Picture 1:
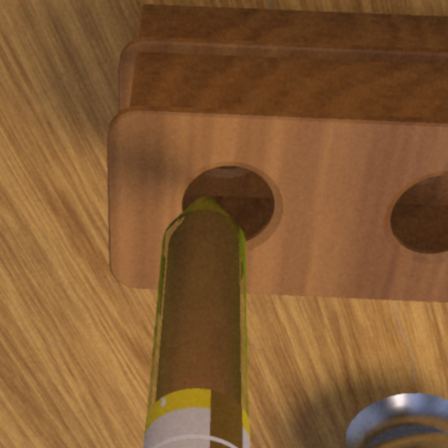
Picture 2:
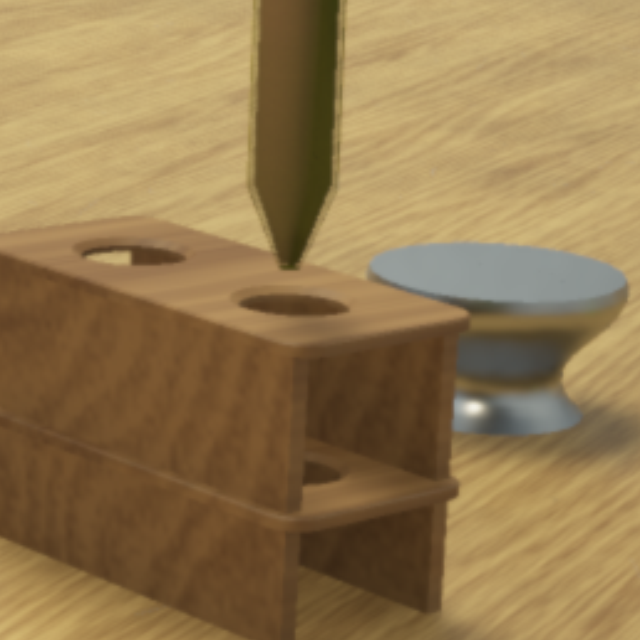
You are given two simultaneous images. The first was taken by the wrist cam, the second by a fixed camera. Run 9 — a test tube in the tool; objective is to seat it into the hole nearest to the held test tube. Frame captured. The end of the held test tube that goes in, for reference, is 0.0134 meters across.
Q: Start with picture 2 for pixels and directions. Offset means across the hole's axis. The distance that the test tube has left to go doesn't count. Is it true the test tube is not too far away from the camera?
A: Yes
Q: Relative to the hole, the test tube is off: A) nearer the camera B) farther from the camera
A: A
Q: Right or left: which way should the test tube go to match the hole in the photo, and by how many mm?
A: Right, 1.0 mm
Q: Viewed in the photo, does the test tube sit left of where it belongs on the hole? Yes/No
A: Yes
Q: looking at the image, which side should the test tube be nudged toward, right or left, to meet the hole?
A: right
